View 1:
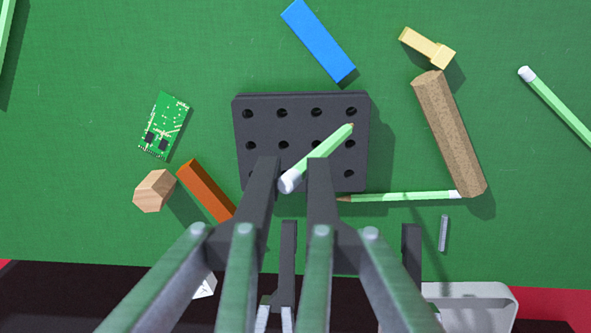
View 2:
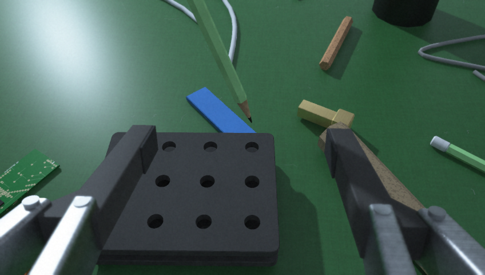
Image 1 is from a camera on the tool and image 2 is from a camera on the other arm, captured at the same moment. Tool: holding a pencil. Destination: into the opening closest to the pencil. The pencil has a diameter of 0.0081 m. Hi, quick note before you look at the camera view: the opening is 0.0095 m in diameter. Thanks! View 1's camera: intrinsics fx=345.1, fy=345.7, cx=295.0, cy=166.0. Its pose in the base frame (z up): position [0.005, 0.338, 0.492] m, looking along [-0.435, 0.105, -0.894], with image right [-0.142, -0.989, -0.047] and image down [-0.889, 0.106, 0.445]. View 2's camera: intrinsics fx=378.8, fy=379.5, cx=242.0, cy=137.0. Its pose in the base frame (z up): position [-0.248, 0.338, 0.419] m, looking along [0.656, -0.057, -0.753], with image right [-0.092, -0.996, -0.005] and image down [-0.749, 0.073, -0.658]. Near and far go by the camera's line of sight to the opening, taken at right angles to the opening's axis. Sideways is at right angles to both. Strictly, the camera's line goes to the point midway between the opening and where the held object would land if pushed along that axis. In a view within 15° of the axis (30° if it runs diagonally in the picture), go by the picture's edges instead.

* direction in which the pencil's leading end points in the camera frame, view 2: [0.35, 0.69, 0.63]
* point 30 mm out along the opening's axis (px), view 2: (252, 116)
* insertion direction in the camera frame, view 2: [0.00, 0.66, 0.75]
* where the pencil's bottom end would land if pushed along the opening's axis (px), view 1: (350, 112)
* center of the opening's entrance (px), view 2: (251, 147)
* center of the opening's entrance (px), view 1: (351, 112)
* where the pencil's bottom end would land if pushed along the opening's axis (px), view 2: (251, 147)
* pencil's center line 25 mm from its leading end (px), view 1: (345, 131)
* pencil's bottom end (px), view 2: (251, 122)
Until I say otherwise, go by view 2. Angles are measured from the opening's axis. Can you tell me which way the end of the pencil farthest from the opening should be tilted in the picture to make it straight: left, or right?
Right
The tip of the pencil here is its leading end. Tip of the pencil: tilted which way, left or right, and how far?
20° to the right
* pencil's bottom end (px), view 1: (353, 123)
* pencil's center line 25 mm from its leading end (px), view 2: (237, 91)
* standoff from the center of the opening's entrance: 25.2 mm
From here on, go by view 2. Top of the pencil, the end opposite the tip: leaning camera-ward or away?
Away
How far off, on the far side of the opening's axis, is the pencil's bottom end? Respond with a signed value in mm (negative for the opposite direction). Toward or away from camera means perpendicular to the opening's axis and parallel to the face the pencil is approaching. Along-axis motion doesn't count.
-0.6
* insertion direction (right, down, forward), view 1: [0.05, -0.44, 0.89]
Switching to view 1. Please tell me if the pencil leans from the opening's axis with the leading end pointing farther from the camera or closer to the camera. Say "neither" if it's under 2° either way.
farther
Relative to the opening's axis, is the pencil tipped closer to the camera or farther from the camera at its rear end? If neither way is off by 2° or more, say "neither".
closer
